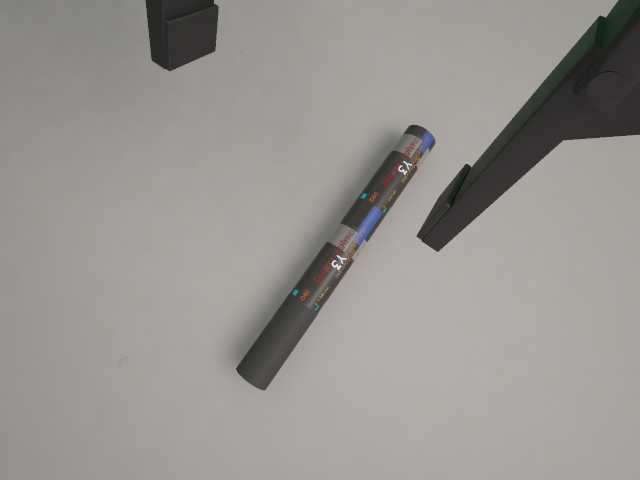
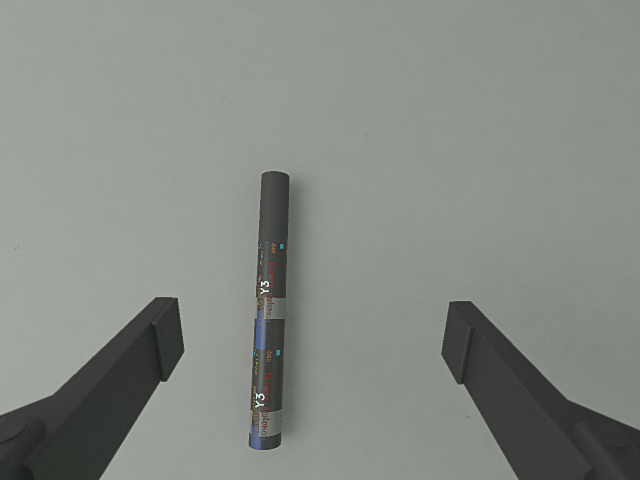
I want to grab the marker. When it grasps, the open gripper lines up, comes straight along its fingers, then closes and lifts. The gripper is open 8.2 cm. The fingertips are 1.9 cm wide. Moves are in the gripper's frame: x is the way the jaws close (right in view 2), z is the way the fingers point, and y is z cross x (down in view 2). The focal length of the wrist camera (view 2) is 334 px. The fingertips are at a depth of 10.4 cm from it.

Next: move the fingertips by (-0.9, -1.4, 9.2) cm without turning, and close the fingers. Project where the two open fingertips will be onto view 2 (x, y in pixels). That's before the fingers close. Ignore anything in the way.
(226, 210) and (373, 213)

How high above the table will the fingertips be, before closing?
1.0 cm

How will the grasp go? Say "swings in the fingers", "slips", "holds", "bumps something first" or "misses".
holds

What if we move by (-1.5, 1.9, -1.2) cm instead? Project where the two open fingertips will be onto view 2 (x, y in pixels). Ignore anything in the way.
(122, 402) and (400, 405)

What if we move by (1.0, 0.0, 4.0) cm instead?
(242, 272) and (434, 274)
